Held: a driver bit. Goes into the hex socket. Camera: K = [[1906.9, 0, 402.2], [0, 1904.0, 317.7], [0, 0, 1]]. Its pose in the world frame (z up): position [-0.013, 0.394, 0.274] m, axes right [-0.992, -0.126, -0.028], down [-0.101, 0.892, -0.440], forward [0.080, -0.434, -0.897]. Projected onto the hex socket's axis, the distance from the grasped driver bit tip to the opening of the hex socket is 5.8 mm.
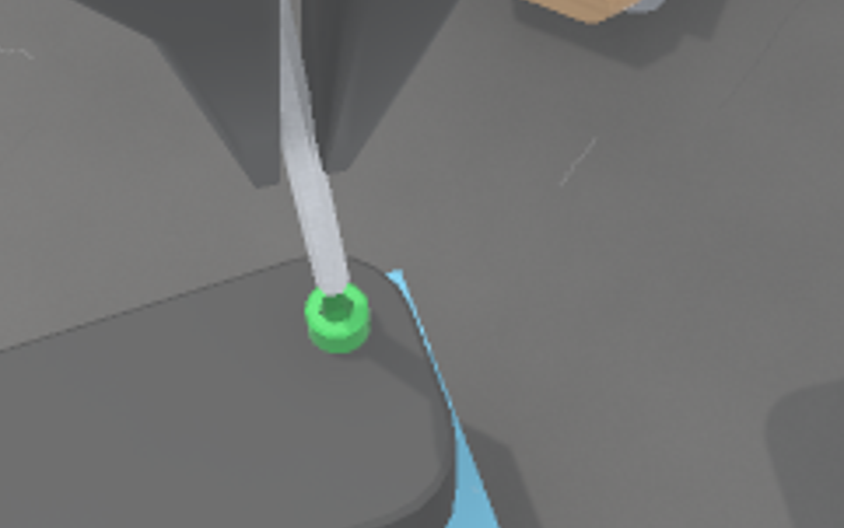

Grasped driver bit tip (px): (333, 282)
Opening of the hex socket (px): (336, 307)
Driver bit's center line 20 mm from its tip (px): (312, 195)
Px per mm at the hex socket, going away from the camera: 7.9
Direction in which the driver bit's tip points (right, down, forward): [0.07, 0.42, 0.90]
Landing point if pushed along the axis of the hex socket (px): (336, 306)
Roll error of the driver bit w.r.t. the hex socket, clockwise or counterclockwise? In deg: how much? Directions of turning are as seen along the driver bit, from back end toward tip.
Can't tell exactly from this view: somewhere between 31.0 degrees clockwise and 2.0 degrees clockwise. A closer look or another angle would help.
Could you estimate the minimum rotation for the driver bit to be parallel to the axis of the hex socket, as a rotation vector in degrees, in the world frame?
[1, -2, 0]
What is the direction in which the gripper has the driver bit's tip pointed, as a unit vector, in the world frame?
[-0.04, -0.02, -1.00]
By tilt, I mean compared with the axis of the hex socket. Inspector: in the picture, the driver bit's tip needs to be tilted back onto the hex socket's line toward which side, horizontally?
Left
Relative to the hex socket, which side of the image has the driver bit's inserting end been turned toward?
Right
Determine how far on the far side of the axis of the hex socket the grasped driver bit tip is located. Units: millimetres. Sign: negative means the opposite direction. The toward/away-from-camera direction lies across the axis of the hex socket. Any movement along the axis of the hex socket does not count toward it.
0.2
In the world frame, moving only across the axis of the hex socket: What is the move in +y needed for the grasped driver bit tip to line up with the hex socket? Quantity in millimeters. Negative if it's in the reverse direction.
0.2
